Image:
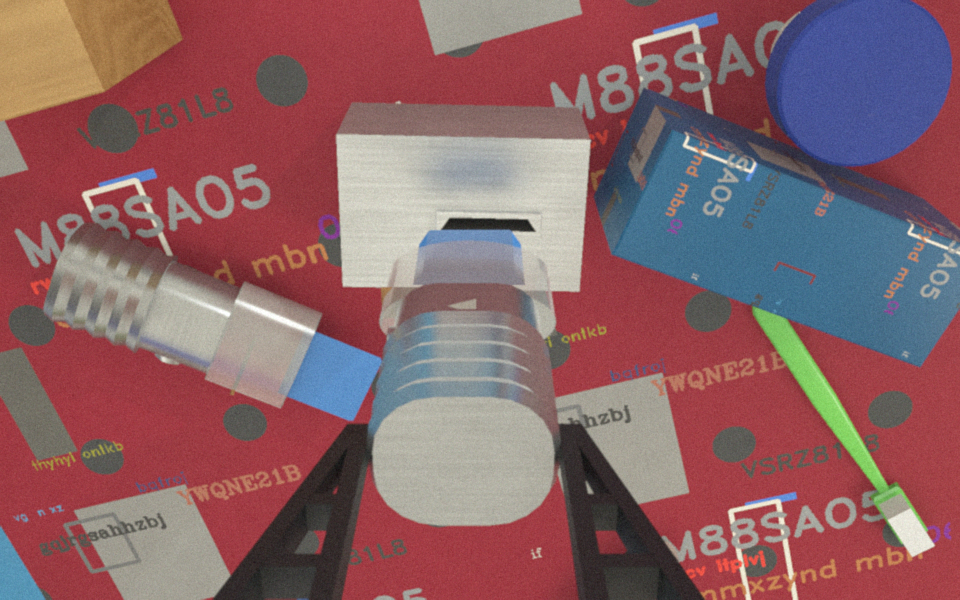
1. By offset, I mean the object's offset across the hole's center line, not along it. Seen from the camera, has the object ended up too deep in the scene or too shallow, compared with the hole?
Too shallow
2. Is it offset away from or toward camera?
Toward
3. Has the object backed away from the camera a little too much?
No
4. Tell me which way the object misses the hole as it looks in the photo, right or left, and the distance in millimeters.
Left, 5.1 millimeters
